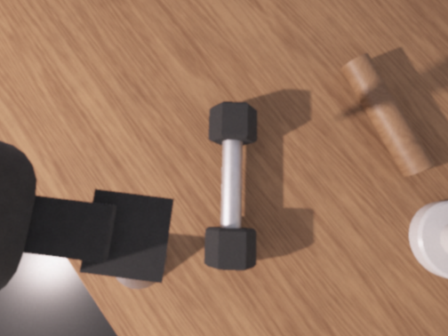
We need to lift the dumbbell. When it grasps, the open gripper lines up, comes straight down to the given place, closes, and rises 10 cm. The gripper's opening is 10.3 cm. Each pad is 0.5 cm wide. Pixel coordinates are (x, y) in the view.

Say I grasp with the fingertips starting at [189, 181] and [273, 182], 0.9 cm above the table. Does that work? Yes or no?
Yes
